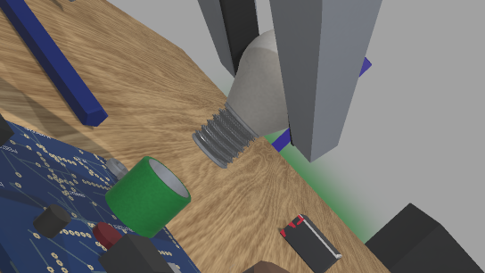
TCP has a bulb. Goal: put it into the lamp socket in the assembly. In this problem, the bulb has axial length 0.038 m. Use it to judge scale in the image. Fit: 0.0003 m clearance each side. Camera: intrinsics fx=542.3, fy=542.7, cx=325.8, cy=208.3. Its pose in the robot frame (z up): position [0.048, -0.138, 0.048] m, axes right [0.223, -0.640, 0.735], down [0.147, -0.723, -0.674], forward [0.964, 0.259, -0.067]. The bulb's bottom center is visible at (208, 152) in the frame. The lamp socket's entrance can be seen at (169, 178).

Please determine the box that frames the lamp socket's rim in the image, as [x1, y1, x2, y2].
[149, 159, 188, 197]
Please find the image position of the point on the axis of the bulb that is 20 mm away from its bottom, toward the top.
(267, 96)
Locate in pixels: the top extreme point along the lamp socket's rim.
(149, 159)
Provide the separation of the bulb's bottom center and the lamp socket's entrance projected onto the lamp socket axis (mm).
11 mm
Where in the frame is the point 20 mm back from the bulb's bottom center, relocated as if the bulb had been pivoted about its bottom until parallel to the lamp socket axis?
(267, 96)
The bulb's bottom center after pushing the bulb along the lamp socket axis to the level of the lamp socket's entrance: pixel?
(177, 181)
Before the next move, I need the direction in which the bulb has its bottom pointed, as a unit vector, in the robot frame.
[0.00, 0.00, -1.00]
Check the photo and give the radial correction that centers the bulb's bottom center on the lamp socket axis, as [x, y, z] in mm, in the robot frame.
[-3.7, 0.2, 0.0]
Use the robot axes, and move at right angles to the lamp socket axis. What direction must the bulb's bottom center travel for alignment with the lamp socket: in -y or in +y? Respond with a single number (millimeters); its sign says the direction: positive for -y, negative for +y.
0
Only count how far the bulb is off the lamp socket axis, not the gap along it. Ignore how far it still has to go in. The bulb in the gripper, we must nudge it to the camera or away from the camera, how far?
To the camera, 3 mm.
